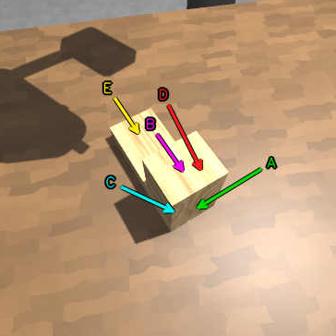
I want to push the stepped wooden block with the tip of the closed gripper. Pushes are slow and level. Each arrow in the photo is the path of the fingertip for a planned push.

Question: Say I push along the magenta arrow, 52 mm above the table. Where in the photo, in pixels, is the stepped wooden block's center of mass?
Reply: (170, 172)

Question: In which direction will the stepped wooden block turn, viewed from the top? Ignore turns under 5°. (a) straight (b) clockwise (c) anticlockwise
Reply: a
